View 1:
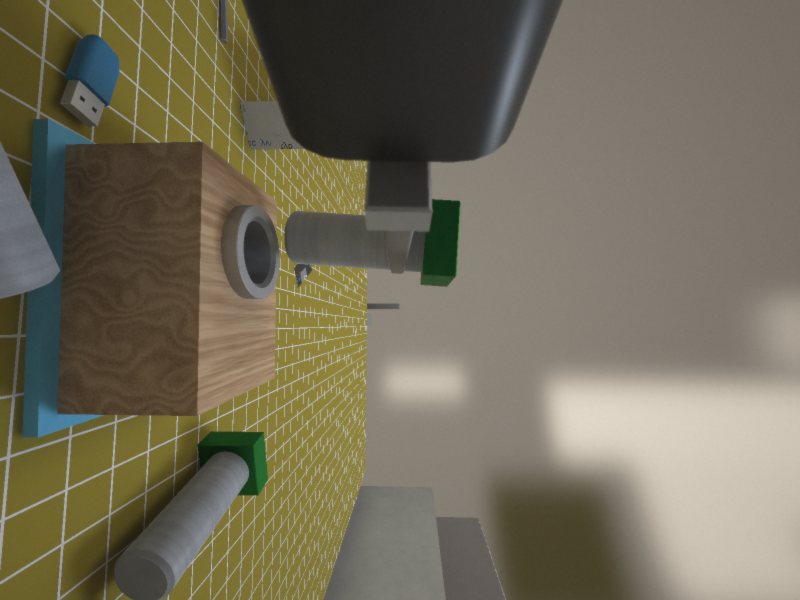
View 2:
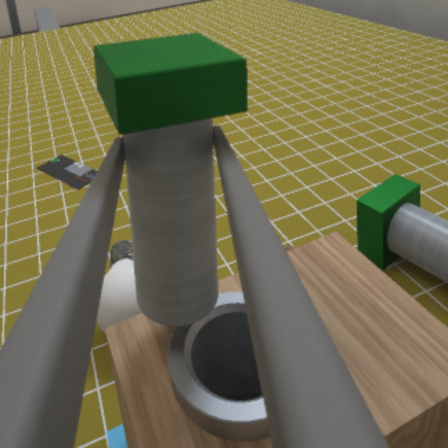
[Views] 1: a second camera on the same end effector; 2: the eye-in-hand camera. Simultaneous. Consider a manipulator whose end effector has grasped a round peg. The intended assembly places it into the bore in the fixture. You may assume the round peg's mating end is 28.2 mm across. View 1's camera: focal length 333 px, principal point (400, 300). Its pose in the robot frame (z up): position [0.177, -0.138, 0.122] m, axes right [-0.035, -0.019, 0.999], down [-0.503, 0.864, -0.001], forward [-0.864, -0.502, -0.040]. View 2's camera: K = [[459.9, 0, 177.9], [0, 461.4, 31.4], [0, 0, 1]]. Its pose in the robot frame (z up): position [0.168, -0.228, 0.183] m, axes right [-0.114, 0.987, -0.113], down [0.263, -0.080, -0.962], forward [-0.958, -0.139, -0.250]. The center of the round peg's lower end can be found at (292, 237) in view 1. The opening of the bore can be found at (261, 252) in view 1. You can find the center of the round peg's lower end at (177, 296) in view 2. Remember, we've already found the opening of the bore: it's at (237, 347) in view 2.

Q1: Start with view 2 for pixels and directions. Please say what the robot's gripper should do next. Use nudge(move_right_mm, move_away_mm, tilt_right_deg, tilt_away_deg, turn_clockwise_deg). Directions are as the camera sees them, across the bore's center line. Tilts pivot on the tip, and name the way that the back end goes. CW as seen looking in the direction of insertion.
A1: nudge(17.6, -14.5, -4, -2, 0)
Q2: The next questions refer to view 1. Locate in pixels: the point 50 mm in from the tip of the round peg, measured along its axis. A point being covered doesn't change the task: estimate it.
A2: (384, 243)
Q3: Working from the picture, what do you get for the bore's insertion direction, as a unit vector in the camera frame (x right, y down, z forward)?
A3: [-1.00, 0.00, 0.04]
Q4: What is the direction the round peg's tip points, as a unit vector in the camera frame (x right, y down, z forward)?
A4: [-1.00, -0.07, 0.03]
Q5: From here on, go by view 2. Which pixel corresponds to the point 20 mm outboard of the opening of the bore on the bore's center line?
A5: (232, 295)
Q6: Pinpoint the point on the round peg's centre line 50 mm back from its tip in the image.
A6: (170, 163)
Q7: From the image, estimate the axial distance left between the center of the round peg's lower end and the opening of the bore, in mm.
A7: 8.2 mm
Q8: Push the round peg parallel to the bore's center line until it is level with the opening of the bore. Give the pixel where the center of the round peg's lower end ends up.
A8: (180, 315)
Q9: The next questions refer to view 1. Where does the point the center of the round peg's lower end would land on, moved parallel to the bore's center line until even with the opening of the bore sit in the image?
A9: (278, 237)
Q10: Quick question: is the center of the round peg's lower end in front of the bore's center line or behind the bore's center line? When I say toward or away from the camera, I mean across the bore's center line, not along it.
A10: behind
